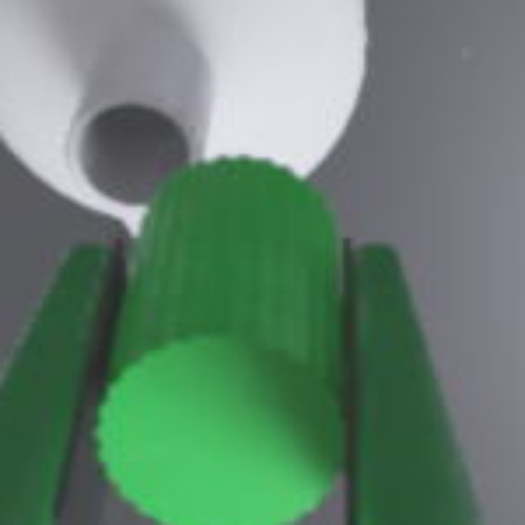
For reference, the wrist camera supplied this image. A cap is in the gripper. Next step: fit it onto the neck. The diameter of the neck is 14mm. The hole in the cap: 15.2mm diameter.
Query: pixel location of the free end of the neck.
(134, 156)
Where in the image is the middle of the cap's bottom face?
(239, 245)
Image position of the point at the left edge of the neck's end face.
(65, 142)
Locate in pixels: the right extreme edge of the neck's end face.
(202, 169)
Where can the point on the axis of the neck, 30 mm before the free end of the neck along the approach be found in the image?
(92, 310)
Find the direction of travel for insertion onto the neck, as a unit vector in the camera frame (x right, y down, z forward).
[0.00, -0.52, 0.86]
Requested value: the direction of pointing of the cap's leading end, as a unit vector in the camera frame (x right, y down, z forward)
[-0.01, -0.52, 0.86]
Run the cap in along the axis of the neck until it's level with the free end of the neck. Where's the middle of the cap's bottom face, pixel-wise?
(245, 191)
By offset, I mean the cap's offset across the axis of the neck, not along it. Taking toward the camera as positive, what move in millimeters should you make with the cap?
1 mm
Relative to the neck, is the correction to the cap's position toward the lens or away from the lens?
Toward the lens
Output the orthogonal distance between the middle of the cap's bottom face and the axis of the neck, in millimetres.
12
